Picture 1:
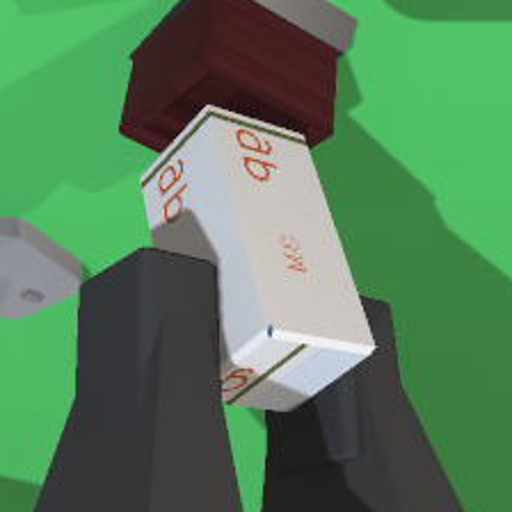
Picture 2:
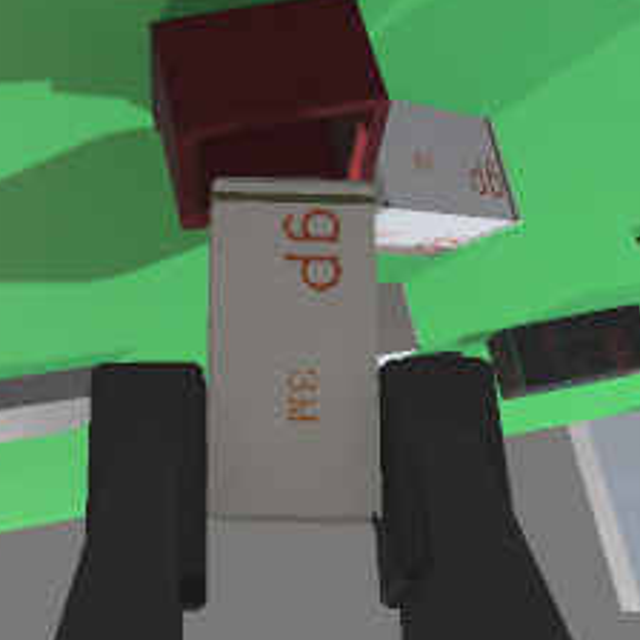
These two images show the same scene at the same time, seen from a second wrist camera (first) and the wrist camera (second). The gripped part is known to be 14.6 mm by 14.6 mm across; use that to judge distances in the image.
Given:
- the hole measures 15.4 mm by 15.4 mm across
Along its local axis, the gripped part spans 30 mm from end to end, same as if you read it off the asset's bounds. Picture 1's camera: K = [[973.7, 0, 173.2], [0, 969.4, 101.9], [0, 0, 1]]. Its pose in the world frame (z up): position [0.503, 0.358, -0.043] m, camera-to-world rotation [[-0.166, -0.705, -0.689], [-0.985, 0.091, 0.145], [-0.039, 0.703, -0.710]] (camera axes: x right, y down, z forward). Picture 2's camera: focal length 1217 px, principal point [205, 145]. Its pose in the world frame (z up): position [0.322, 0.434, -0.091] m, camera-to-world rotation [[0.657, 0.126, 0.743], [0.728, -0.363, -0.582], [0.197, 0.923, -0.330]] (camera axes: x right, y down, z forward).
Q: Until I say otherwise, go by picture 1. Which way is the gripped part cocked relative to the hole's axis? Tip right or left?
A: left
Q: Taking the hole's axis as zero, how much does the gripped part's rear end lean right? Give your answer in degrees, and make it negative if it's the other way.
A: 18
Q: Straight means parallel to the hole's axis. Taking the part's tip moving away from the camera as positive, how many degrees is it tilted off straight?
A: 5°
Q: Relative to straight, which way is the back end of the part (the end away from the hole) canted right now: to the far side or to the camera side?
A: Camera side
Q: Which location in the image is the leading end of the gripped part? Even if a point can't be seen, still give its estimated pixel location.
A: [220, 152]
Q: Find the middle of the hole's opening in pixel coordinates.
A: [223, 131]
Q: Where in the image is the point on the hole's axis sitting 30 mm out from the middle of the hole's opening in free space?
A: [192, 360]
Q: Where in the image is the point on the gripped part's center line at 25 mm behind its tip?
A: [268, 334]
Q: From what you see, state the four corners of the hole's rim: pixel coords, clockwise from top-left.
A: [138, 131], [208, 76], [311, 131], [235, 179]
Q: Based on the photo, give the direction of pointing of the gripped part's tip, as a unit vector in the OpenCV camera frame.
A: [-0.17, -0.74, 0.65]
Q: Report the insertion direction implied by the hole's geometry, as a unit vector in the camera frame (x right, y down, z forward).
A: [0.14, -0.79, 0.59]
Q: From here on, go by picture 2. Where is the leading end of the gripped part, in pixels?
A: [287, 196]
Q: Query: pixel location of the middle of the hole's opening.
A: [279, 168]
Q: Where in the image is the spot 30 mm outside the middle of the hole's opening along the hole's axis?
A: [360, 469]
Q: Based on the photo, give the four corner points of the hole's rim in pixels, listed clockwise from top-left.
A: [202, 142], [365, 113], [348, 191], [202, 218]
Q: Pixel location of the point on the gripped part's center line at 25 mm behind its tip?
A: [287, 464]
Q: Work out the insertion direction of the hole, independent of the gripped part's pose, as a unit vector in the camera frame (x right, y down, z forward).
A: [-0.20, -0.85, 0.49]
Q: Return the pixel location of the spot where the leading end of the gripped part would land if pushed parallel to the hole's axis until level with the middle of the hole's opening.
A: [279, 168]
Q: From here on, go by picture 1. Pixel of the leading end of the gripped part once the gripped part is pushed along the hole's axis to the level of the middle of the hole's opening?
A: [223, 131]
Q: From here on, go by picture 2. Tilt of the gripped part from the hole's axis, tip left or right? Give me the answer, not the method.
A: right
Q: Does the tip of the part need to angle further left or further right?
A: Further left
